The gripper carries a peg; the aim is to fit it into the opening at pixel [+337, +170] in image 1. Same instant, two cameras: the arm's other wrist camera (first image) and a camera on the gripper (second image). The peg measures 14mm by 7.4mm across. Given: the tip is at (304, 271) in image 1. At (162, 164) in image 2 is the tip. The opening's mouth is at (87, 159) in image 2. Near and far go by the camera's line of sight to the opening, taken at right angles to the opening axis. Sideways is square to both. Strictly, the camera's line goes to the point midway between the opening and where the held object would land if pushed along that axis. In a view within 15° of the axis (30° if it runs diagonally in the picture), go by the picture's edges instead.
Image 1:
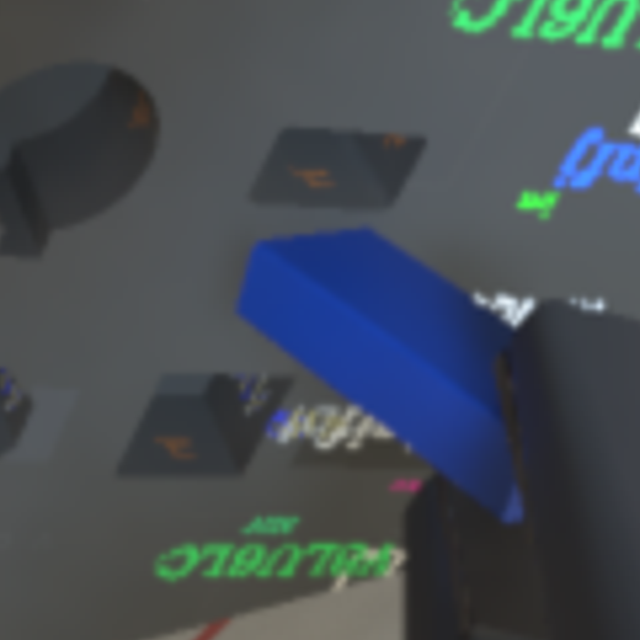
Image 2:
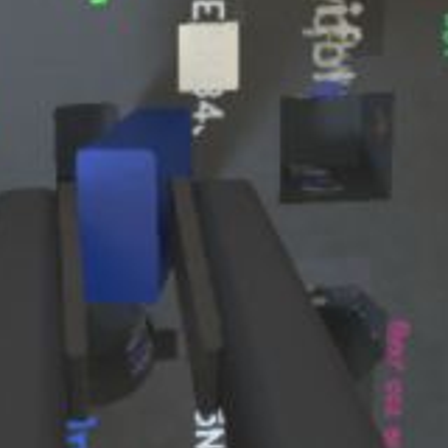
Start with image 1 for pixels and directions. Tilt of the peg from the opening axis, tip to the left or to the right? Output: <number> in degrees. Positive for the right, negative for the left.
-20
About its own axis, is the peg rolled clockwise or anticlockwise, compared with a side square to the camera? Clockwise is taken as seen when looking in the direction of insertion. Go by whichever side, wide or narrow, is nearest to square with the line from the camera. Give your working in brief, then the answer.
Across its tip, its midline runs from (293, 307) to (315, 233)
Square to the camera, that would run from (279, 304) to (329, 236)
So it's rolled about 31° anticlockwise
Answer: anticlockwise
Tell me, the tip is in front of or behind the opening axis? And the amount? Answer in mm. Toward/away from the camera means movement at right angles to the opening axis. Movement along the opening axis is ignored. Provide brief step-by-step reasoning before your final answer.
Image 1: tip at (304, 271), opening at (337, 170)
Image 2: tip at (162, 164), opening at (87, 159)
Let g be the gap along the axis, d the offset away from image 1's camera, and s the offset to the right in image 1
s ≈ -6.6 mm
In image 1 it looks 6.2 mm out along the axis: 0.73 g + 0.68 d + 0.02 s = 6.2
In image 2 it looks 2.2 mm out along the axis: 0.38 g - 0.56 d - 0.74 s = 2.2
Solving: g = 2.6 mm, d = 6.5 mm
Answer: behind, 6.5 mm
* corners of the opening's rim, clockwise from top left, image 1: (281, 125), (431, 137), (389, 212), (244, 203)
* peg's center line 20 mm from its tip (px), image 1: (455, 379)
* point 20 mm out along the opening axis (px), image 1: (427, 328)
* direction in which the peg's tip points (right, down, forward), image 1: [-0.50, -0.55, 0.66]
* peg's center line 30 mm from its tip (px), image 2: (124, 216)
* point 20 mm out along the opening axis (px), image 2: (99, 229)
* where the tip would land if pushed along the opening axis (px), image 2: (160, 156)
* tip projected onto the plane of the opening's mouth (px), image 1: (294, 252)
